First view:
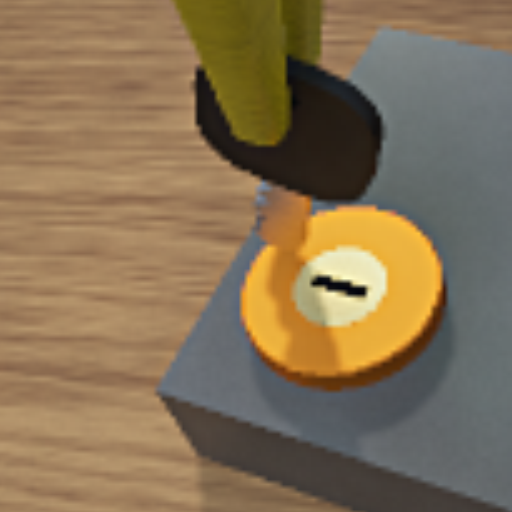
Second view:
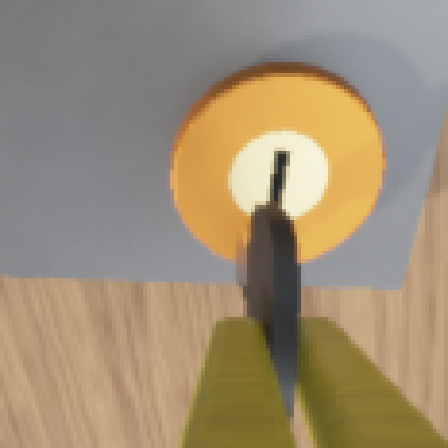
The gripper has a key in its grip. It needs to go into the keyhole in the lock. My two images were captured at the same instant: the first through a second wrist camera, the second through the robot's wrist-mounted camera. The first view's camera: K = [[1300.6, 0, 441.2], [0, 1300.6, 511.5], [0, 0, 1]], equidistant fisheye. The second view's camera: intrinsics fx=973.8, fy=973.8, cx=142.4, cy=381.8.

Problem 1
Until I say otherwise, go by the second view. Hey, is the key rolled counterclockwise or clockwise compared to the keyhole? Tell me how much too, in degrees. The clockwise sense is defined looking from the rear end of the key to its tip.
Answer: 2 degrees counterclockwise

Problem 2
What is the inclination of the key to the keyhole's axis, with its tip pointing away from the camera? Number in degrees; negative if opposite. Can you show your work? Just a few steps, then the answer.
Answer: Tip at (241, 253)
30 mm back along its center line: (266, 311)
If it were straight, that would be at (261, 373)
The difference has a component of 53.1 px towards the camera
At about 6.02 px/mm, that's 53.1 / 6.02 = 8.8 mm
Its rear end leans asin(8.8 / 30) = 17° that way, so its tip points away from the camera
Final answer: 17

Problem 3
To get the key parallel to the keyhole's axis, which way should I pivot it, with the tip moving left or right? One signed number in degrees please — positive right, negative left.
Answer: 5

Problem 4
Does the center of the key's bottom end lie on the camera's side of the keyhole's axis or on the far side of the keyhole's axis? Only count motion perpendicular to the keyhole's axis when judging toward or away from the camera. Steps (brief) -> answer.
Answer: The second view: tip at (241, 253), keyhole at (278, 177)
The first view: tip at (279, 244), keyhole at (339, 286)
Let g be the gap along the axis, d the offset away from the second view's camera, and s the offset to the right in the second view
s ≈ -7.8 mm
In the second view it looks 9.8 mm out along the axis: 0.48 g + 0.88 d + 0.05 s = 9.8
In the first view it looks -6.7 mm across the axis (right is positive): -0.9 d - 0.44 s = -6.7
Solving: g = 0.6 mm, d = 11.3 mm
Final answer: far side
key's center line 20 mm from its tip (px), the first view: (283, 175)
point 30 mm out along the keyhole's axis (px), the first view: (293, 160)
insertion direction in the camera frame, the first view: [0.14, 0.43, 0.89]
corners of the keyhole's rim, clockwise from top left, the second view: (274, 149), (291, 149), (282, 205), (266, 204)
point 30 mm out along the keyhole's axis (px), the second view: (306, 290)
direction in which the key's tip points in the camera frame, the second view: [-0.01, -0.37, 0.93]
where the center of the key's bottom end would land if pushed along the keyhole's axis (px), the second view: (241, 251)
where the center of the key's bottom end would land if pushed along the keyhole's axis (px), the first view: (280, 246)

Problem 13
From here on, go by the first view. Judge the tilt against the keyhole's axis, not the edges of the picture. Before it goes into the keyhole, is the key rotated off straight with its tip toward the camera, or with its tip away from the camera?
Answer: It's rotated with its tip away from the camera.
